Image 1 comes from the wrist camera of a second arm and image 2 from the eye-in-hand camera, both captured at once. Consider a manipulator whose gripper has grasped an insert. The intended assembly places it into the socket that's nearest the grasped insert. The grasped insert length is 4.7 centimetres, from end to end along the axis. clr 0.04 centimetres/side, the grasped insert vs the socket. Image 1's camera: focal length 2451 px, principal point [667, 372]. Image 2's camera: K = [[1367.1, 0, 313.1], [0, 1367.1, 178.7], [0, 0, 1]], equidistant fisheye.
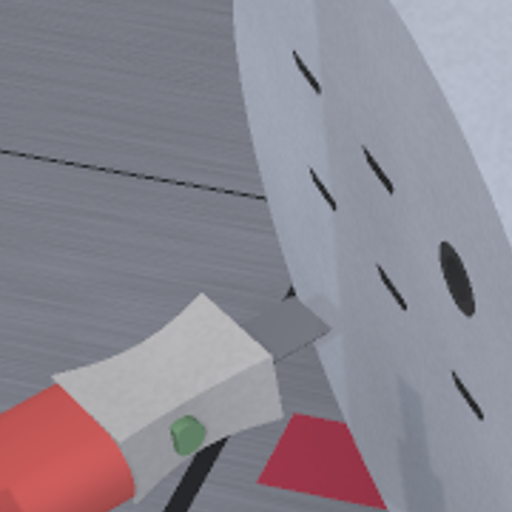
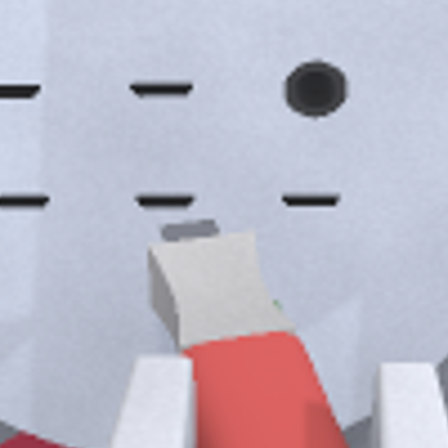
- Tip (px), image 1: [313, 315]
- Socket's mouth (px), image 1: [392, 289]
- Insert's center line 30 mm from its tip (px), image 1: [37, 472]
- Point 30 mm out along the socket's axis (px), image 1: [98, 395]
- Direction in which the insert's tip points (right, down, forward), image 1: [0.75, -0.48, 0.46]
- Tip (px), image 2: [186, 225]
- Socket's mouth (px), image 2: [165, 201]
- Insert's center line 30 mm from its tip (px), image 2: [253, 408]
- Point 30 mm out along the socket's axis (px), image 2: [157, 370]
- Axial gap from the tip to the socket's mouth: 9 mm
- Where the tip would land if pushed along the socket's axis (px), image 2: [187, 180]
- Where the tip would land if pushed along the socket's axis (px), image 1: [401, 283]
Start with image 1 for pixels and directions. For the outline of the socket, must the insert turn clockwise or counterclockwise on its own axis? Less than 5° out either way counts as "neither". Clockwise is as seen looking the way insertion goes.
neither
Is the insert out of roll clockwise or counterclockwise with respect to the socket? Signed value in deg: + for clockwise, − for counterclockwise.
0
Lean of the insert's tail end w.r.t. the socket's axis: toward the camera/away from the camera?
Toward
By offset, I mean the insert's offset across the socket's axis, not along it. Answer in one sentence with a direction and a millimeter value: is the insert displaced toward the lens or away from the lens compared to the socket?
It is displaced 4 mm toward the lens.
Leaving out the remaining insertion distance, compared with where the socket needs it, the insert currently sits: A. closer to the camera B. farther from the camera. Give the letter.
A
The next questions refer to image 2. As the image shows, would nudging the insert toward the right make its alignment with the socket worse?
Yes
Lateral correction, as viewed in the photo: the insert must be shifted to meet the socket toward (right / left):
Left
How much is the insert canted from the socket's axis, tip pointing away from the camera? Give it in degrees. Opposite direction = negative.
0
